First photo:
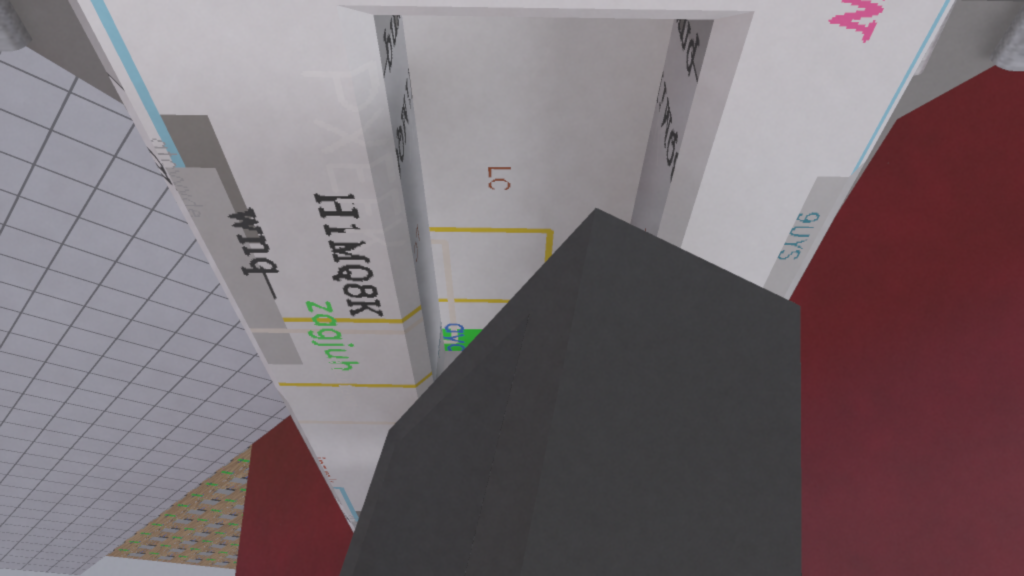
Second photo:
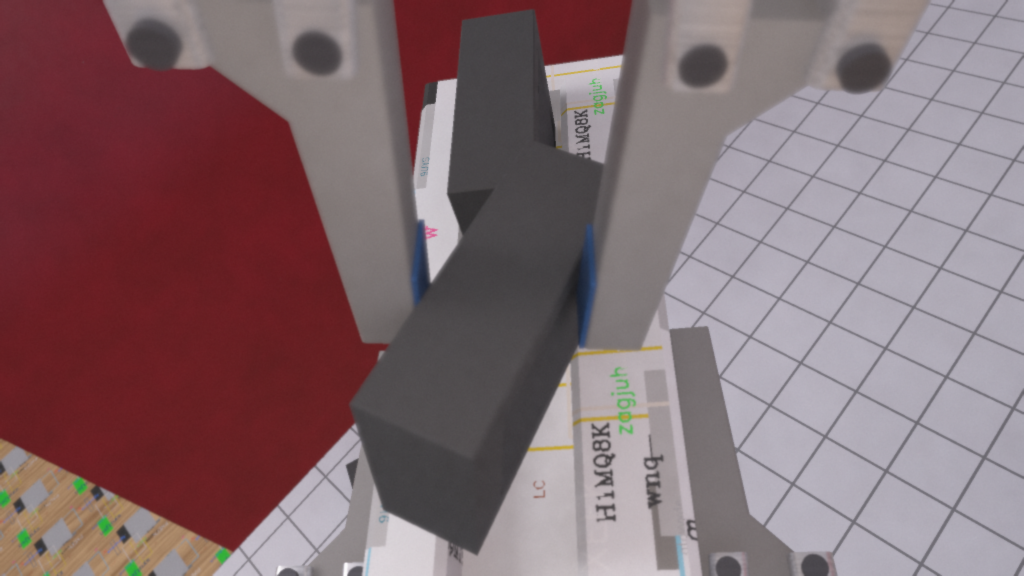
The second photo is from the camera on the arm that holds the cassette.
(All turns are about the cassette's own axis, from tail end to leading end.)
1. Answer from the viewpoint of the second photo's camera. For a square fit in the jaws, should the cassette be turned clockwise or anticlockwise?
Anticlockwise
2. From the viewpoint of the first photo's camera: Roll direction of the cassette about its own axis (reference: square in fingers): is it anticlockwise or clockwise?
Clockwise
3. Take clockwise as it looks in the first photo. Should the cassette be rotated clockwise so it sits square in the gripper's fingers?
No
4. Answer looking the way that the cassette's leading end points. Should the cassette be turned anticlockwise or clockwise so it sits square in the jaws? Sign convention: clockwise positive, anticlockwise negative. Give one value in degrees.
-24
